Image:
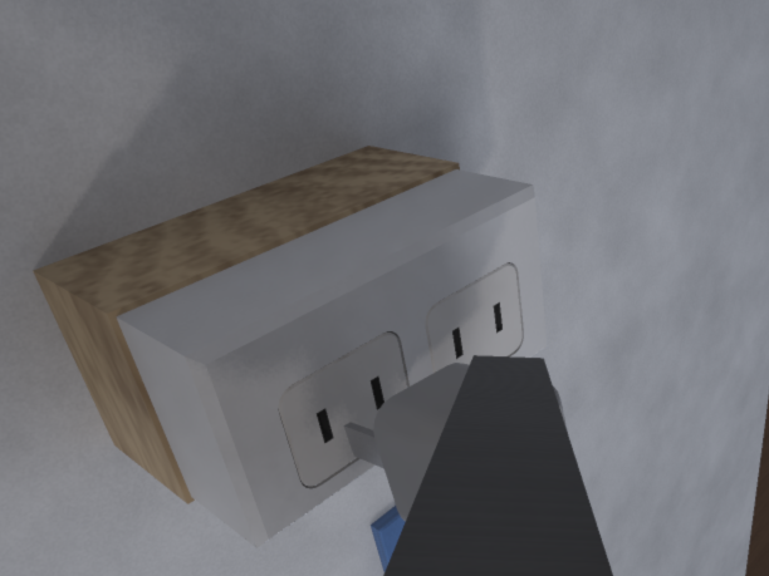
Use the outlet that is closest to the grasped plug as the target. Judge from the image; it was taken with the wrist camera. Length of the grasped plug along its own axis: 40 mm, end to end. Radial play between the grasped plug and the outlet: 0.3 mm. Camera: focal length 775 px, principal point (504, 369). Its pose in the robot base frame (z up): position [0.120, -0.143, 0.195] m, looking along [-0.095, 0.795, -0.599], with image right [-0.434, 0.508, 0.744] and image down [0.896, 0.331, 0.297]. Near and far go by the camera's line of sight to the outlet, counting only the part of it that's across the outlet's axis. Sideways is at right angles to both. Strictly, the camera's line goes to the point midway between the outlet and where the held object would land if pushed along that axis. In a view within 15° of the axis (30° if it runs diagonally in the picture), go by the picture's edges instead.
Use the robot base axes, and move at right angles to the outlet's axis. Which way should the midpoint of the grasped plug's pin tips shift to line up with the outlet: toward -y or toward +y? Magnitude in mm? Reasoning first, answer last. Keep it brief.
Move toward the bottom of the picture ≈ 0.1 mm, along [1.00, -0.05, 0.00]
Move further from the camera ≈ -1.8 mm, along [0.05, 1.00, 0.00]
y: 0.1 × -0.05 + -1.8 × 1.0 = -1.8 mm
So: -y, 1.8 mm
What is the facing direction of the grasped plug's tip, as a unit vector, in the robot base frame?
[0.09, 0.17, -0.98]
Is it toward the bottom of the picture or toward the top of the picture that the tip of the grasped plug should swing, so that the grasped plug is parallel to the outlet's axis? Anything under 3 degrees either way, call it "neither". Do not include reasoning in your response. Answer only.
up
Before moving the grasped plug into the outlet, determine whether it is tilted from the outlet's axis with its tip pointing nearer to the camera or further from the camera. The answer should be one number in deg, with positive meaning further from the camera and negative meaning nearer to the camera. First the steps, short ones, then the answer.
If it were straight, the grasped plug would be seen about 46° from end-on
It's seen about 37° from end-on
Its rear end leans 46 - 37 = 9° nearer to the camera, so its tip points further from the camera
So: +9
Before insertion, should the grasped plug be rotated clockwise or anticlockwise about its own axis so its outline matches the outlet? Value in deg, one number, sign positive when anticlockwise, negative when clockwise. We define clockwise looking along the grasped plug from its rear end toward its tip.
+2
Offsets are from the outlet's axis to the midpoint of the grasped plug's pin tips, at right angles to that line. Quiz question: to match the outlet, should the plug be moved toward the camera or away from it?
Toward it
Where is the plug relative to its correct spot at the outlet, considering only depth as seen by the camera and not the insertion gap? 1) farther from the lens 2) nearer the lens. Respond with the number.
1
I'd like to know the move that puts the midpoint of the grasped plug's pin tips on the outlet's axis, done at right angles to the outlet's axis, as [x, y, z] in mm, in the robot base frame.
[0.0, -1.8, 0.0]
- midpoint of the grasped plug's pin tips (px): (379, 422)
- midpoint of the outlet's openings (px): (352, 409)
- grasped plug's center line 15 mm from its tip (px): (428, 440)
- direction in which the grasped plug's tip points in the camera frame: [-0.68, -0.15, 0.71]
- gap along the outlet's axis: 6.1 mm
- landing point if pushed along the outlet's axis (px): (358, 411)
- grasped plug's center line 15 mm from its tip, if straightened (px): (434, 451)
